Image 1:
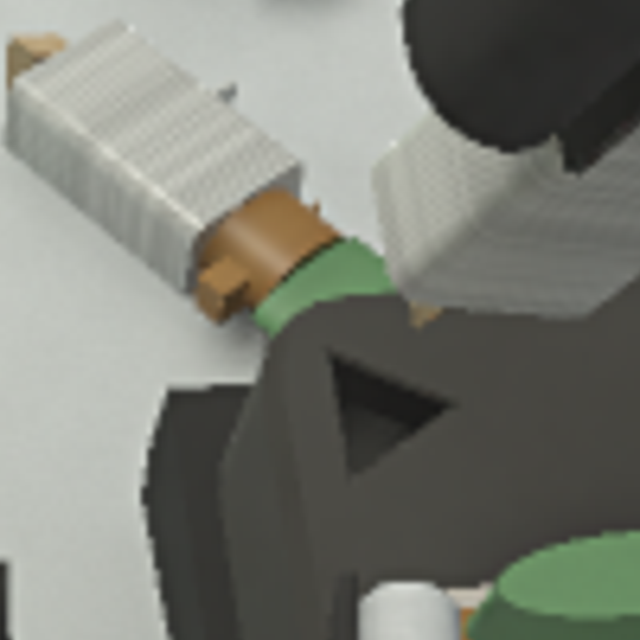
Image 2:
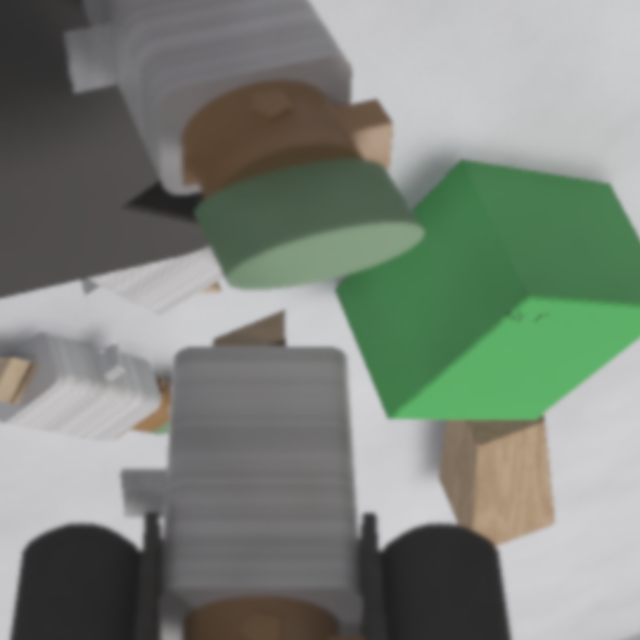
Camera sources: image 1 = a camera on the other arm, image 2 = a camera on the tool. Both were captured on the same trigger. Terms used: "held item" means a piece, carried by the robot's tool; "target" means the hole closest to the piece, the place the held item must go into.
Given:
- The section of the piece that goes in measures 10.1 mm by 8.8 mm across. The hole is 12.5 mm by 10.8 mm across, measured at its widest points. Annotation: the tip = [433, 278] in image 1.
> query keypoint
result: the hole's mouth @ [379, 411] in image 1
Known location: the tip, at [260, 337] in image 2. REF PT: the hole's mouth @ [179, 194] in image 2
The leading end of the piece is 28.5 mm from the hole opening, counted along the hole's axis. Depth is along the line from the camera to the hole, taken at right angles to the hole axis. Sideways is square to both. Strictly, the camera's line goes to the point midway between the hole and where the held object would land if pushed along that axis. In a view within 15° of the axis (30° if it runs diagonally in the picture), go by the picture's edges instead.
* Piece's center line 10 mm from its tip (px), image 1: [498, 224]
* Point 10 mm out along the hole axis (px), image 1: [403, 366]
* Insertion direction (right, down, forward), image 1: [-0.12, 0.57, 0.81]
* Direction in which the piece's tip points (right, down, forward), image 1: [-0.44, 0.54, 0.72]
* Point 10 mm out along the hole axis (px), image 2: [201, 243]
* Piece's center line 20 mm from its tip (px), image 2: [260, 467]
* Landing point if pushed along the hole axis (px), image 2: [191, 189]
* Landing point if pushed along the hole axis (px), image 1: [362, 416]
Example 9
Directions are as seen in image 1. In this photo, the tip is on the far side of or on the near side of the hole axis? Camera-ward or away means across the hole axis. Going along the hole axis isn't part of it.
Near side
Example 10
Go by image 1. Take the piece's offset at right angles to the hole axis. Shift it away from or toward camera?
Away
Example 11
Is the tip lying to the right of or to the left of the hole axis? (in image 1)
Left
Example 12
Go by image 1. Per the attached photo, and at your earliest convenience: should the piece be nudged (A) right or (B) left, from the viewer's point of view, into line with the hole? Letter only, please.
A
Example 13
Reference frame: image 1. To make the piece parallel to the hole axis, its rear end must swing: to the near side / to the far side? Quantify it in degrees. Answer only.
10° to the near side
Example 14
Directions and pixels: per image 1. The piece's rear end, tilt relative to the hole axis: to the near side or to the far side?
Far side
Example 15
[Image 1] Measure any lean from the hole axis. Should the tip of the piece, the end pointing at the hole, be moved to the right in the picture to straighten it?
Yes
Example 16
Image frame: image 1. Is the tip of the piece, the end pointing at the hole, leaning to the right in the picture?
No
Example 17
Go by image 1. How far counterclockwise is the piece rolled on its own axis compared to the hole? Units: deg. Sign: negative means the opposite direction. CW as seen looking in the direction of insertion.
0
